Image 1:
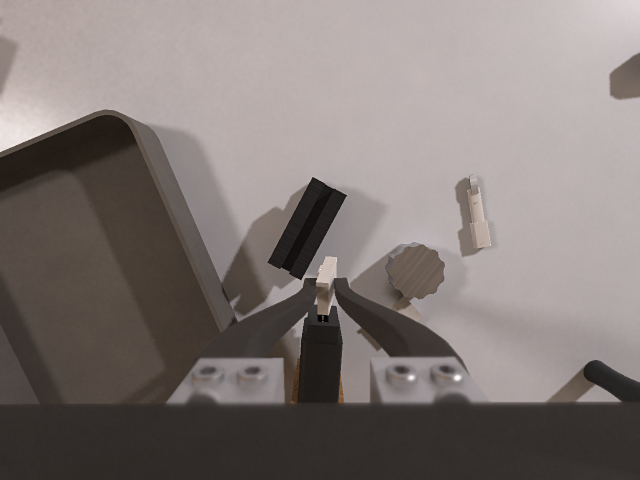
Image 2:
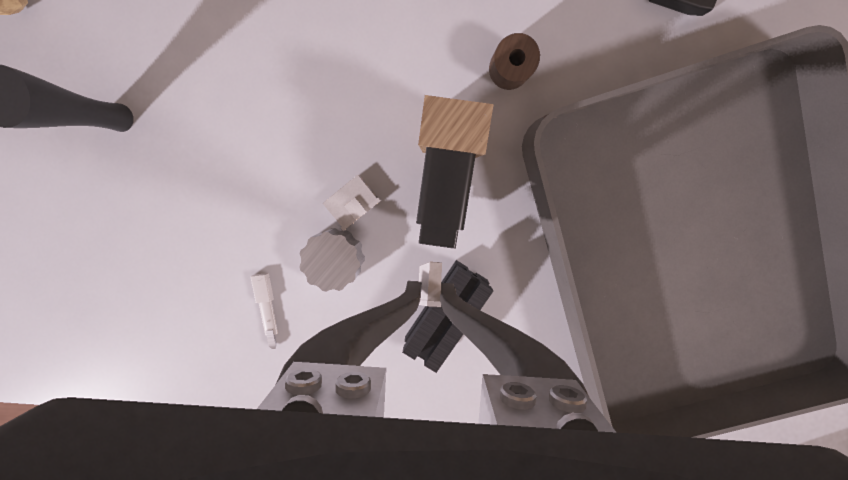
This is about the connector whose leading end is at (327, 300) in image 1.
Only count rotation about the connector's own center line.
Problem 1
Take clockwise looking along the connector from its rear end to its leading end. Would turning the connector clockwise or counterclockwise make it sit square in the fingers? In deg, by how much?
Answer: 10° counterclockwise
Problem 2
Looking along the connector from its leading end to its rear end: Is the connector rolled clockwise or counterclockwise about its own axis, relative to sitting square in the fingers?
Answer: Counterclockwise
